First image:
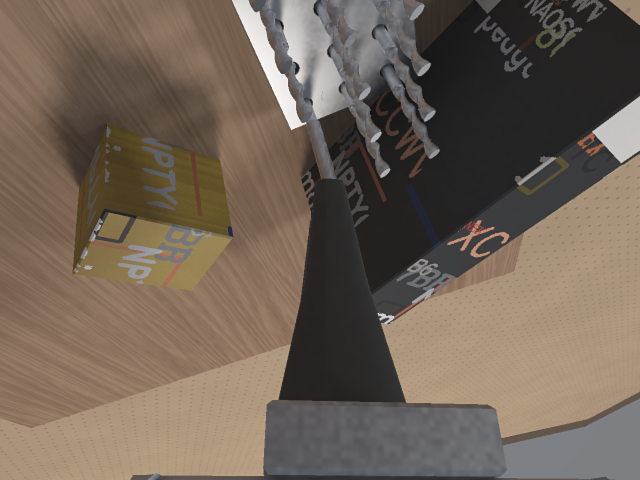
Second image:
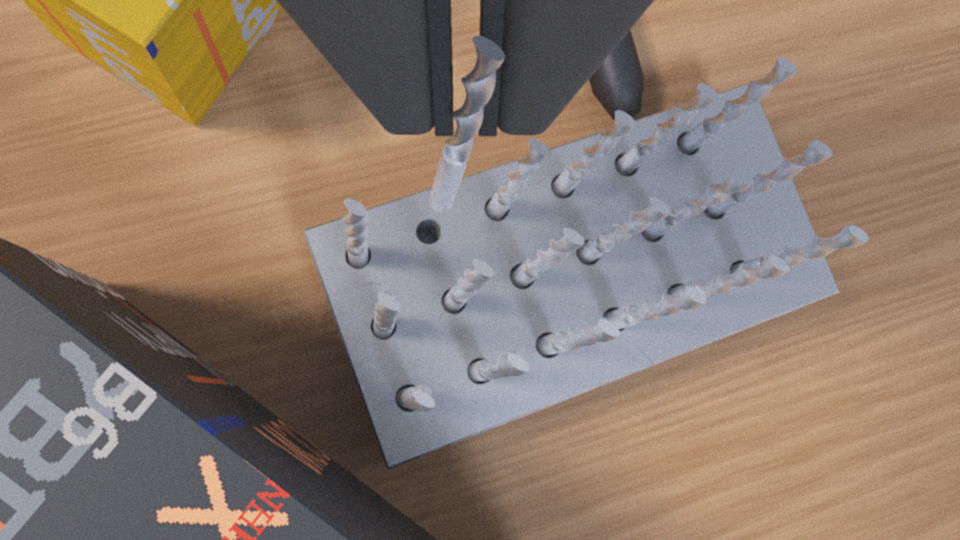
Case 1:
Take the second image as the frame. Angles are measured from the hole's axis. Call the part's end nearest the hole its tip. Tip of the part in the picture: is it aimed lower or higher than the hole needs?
lower
